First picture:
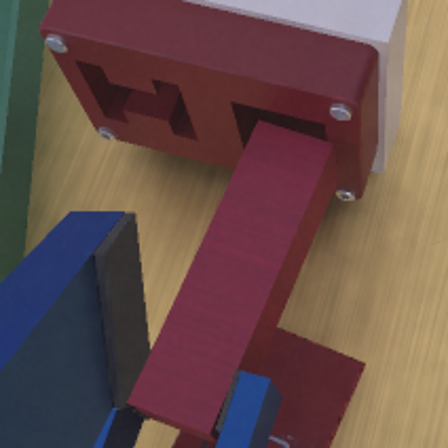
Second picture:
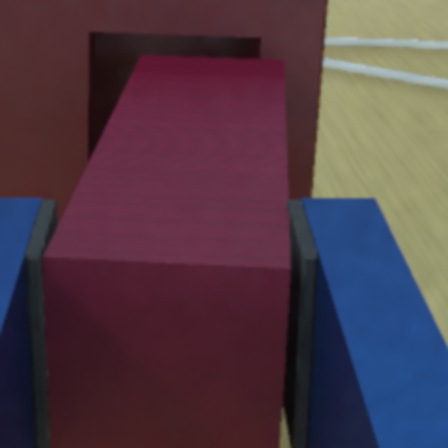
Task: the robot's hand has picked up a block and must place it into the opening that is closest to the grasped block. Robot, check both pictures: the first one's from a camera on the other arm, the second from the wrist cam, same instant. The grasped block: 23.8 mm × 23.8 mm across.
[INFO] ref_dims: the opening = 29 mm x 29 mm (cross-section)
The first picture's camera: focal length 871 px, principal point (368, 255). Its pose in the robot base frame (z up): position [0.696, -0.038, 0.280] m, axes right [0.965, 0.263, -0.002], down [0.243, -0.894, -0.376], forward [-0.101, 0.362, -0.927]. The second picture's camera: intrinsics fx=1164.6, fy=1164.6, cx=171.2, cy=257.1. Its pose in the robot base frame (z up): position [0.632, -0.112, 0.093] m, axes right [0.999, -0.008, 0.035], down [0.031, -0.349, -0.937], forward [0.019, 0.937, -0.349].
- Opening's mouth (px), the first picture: (282, 137)
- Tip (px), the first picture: (299, 150)
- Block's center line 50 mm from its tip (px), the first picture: (235, 297)
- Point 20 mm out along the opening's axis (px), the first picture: (261, 194)
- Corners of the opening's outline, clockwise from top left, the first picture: (230, 101), (325, 124), (329, 170), (243, 149)
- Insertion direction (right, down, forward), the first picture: [0.27, -0.89, 0.36]
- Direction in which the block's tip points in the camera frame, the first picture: [0.35, -0.88, 0.32]
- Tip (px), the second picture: (210, 126)
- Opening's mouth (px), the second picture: (172, 119)
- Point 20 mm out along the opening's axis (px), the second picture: (172, 149)
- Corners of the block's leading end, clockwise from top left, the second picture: (140, 55), (284, 60), (276, 195), (140, 190)
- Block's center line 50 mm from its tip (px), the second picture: (190, 232)
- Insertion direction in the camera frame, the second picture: [0.00, -0.35, 0.94]
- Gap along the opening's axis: 3 mm
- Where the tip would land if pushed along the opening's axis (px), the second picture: (209, 123)
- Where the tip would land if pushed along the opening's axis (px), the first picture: (302, 143)
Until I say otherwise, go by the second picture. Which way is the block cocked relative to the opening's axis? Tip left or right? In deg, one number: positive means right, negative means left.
4.8
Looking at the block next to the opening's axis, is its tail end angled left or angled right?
Left
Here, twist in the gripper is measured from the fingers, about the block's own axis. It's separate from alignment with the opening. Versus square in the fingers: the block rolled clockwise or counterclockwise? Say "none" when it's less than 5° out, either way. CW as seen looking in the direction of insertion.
none
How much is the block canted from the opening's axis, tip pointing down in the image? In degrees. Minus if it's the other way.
-1.9
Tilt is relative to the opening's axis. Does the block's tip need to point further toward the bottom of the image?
Yes
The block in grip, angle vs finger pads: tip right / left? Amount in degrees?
Right, 4.7°
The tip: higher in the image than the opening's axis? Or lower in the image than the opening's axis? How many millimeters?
Lower, 1 mm
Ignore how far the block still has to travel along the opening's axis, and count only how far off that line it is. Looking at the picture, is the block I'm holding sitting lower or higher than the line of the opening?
lower
